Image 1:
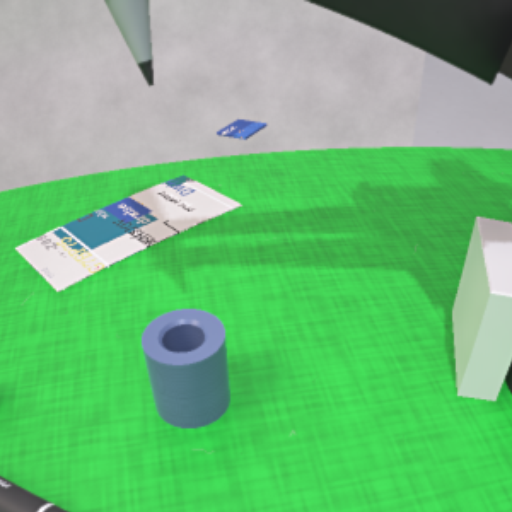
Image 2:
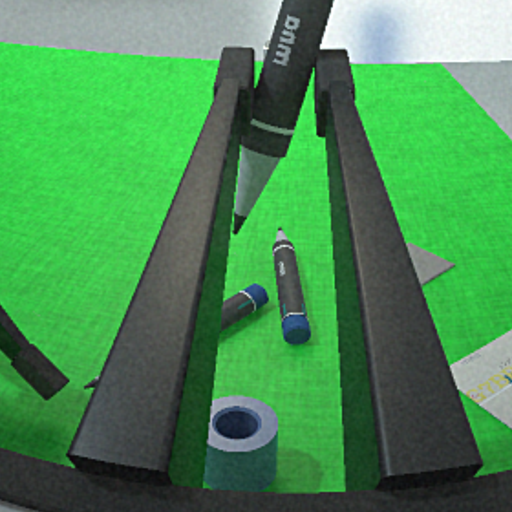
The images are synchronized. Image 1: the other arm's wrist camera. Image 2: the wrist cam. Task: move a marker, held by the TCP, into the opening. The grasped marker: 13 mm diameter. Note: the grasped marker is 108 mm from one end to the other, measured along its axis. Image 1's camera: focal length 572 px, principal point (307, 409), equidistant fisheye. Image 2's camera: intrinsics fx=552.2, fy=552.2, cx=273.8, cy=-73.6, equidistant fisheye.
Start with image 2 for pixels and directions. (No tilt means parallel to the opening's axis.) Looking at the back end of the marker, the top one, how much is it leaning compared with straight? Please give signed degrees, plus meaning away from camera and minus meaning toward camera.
+8.5°

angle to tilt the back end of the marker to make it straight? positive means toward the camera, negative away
+8.5°

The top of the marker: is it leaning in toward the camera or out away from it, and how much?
Out away from the camera, 8.5 degrees

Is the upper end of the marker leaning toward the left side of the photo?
No

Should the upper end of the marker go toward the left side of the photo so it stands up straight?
Yes

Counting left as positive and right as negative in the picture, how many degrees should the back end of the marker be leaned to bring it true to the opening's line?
16.8°
